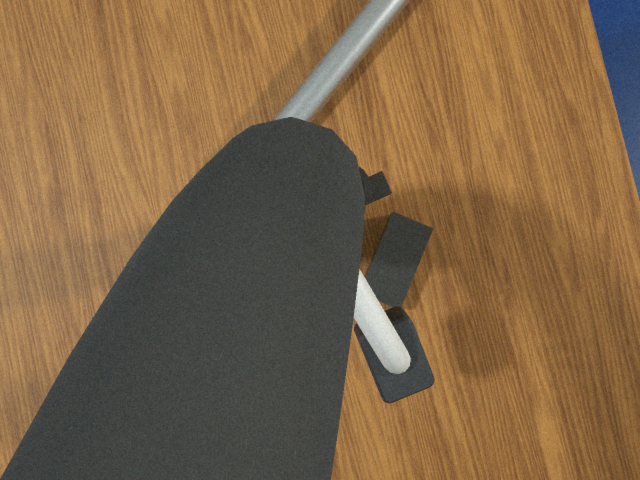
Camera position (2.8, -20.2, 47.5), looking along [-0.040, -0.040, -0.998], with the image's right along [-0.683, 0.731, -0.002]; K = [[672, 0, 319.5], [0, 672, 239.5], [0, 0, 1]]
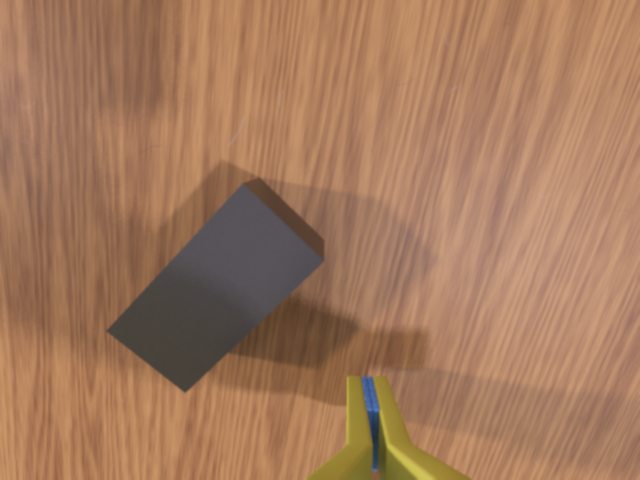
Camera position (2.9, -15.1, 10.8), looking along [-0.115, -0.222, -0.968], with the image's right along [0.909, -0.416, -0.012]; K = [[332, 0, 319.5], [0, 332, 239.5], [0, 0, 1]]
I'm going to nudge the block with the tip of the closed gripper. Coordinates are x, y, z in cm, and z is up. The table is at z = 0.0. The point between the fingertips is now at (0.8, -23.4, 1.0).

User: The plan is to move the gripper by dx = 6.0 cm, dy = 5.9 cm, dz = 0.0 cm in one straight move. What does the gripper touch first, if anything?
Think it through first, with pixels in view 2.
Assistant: Path of the gripper's tip: (366, 404) to (479, 174)
Height above the table: 1.0 cm to 1.0 cm
Nothing is in the way.
Answer: Nothing
